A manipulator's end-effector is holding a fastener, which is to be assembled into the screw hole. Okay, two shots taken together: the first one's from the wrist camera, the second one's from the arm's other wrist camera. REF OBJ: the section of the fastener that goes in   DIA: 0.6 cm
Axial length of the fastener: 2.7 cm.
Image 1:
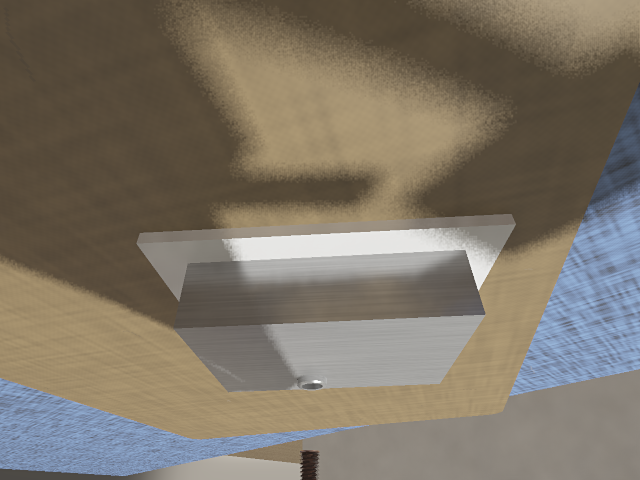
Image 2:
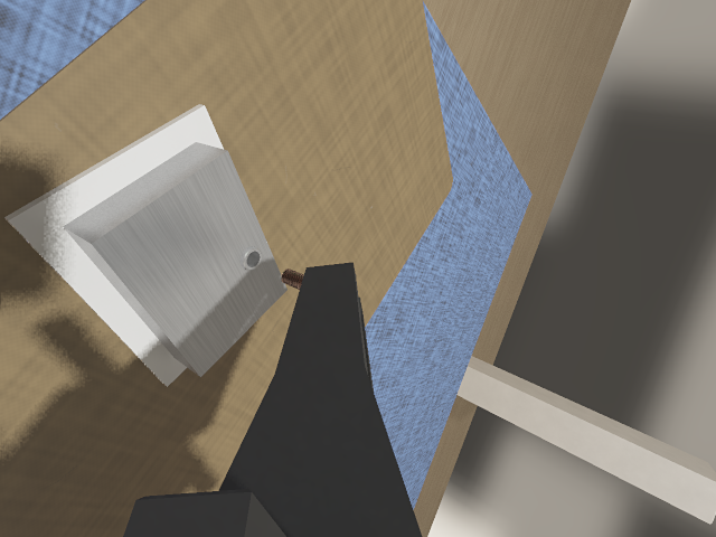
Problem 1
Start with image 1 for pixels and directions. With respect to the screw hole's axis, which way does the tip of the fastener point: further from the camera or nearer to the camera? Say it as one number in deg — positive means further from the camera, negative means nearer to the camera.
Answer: -3
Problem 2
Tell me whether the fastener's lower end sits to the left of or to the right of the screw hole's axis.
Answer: Left
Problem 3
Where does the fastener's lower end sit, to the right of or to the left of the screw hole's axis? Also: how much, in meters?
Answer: 0.0009 m left
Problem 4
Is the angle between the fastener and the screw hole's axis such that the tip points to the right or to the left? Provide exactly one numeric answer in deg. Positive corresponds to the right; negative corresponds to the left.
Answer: 2
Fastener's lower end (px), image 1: (309, 450)
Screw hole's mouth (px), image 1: (312, 386)
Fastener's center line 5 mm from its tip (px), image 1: (309, 471)
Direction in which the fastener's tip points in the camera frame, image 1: [0.01, -0.83, 0.56]
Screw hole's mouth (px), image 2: (253, 259)
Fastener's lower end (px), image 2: (286, 275)
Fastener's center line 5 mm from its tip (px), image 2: (296, 279)
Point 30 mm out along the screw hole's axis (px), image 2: (308, 284)
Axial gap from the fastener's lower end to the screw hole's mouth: 0.0181 m
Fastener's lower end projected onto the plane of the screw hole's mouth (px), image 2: (254, 261)
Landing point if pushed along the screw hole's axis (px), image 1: (309, 386)
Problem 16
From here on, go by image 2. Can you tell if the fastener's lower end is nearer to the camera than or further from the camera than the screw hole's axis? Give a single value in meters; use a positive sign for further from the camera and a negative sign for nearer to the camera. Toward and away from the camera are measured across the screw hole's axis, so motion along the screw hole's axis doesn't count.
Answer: 0.0007
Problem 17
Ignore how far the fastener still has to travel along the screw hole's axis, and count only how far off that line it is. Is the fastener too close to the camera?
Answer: No.
